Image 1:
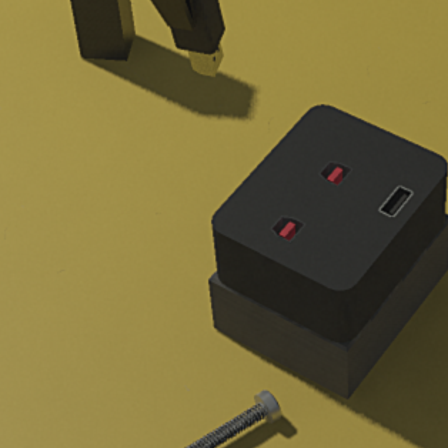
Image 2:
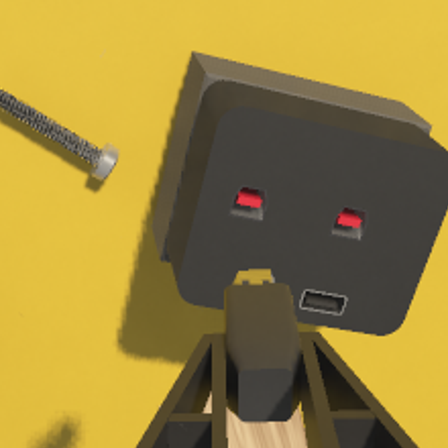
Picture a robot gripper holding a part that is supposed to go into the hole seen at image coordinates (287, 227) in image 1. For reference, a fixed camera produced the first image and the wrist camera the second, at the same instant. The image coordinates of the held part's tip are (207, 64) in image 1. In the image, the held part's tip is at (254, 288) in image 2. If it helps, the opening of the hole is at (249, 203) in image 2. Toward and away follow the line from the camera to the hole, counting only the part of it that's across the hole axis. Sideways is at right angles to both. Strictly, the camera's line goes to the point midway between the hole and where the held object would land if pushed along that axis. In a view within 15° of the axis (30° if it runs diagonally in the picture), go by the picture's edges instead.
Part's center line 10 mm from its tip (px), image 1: (201, 42)
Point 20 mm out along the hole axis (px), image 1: (284, 188)
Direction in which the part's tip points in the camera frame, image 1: [0.14, 0.55, 0.82]
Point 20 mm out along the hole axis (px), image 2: (264, 230)
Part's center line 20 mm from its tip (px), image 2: (259, 337)
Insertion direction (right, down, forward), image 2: [-0.16, -0.52, 0.84]
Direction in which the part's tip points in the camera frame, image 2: [-0.01, -0.49, 0.87]
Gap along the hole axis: 85.3 mm
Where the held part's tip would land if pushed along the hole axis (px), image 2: (192, 147)
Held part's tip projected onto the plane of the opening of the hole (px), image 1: (227, 250)
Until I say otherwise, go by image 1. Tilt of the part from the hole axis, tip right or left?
Right
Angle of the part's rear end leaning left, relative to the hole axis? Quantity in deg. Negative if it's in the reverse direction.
+5.6
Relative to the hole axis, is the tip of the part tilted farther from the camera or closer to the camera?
Farther
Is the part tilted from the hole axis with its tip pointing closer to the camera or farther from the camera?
Farther
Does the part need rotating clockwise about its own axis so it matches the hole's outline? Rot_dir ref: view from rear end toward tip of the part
Yes
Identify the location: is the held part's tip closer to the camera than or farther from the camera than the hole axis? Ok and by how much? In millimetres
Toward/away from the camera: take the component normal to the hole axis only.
7.6 mm closer
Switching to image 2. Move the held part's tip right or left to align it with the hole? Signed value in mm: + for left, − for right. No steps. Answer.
-7.1
